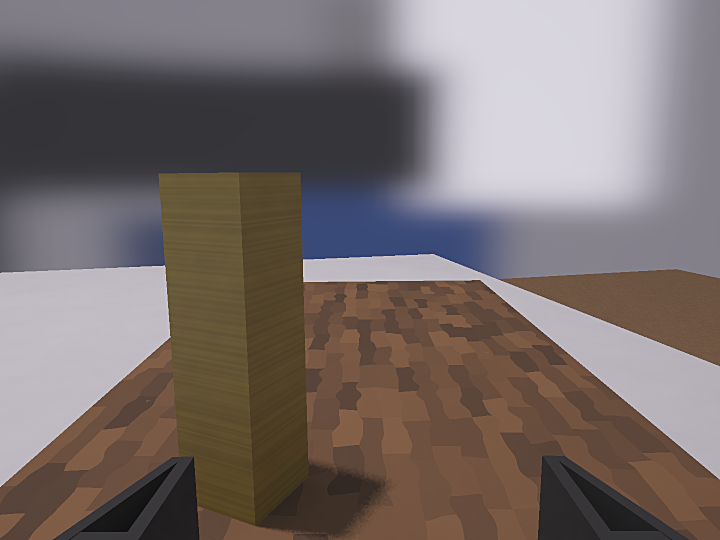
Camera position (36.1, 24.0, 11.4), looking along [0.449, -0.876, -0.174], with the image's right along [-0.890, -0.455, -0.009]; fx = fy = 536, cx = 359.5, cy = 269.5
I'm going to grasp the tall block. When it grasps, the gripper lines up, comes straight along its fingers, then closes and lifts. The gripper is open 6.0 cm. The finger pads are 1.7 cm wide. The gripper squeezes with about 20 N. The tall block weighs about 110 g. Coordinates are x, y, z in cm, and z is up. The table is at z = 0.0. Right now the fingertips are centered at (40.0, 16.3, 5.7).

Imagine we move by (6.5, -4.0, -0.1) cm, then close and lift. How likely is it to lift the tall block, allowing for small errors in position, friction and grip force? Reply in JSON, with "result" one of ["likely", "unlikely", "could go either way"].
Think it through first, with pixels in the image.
Open fingertips: (130, 372) and (333, 371)
Their height above the table: 5.7 cm
Way in: clear.
Between the pads: nothing. They close 0.9 cm short of it.
Answer: {"result": "unlikely"}

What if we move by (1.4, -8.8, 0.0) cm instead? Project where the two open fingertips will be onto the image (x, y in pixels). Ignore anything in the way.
(358, 347) and (539, 347)

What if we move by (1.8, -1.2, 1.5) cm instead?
(171, 382) and (463, 380)

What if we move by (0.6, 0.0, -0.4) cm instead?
(172, 513) and (502, 512)
